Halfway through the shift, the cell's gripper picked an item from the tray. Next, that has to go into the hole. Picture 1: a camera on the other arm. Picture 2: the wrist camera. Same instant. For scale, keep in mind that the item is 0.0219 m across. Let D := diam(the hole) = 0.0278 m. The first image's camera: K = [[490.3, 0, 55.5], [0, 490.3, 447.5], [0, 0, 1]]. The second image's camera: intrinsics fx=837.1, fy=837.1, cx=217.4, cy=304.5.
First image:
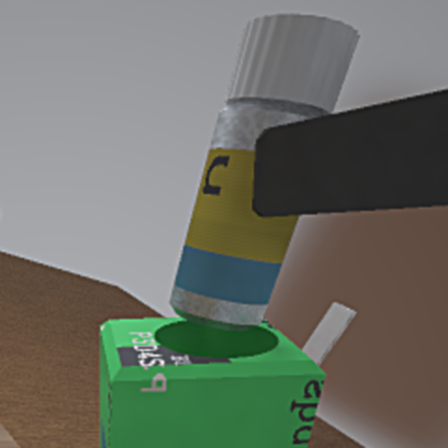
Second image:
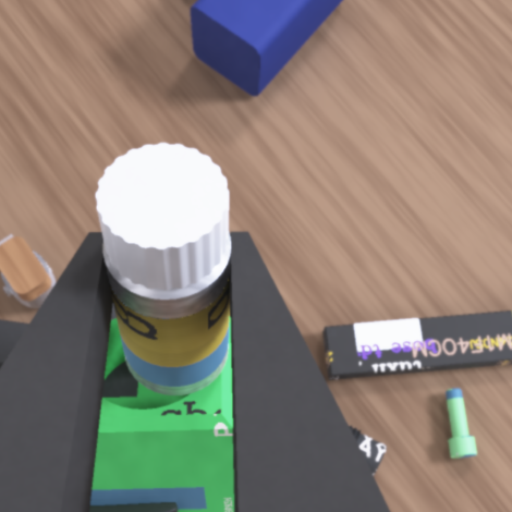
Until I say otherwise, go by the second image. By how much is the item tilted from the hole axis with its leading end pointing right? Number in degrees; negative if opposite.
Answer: -1

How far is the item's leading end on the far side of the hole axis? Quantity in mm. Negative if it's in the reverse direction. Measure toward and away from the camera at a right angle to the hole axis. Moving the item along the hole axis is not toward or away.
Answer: -1.9

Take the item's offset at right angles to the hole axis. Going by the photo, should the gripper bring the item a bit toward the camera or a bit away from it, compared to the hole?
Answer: A bit away from the camera, 1.9 mm.

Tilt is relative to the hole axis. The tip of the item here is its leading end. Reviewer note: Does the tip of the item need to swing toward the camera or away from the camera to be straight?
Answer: The tip needs to swing 12° toward the camera.
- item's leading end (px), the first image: (211, 319)
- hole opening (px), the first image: (214, 336)
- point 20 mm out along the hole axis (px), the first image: (226, 244)
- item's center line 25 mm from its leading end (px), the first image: (247, 205)
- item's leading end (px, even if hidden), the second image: (176, 352)
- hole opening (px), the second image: (148, 356)
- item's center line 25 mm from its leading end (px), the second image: (171, 291)
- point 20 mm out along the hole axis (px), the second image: (136, 293)
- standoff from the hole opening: 2.0 mm
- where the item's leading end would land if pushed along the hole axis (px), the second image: (177, 358)
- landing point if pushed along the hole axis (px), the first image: (210, 327)

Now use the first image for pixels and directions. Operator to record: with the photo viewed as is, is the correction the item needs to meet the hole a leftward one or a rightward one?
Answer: Rightward
